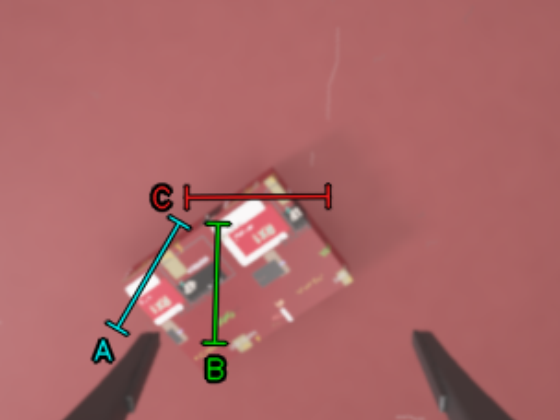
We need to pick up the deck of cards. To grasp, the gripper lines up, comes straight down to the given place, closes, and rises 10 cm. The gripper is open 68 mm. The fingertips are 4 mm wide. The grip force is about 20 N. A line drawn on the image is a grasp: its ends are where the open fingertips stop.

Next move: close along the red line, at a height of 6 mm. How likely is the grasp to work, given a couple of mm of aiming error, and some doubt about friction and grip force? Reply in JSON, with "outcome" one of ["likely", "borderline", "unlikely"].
{"outcome": "unlikely"}
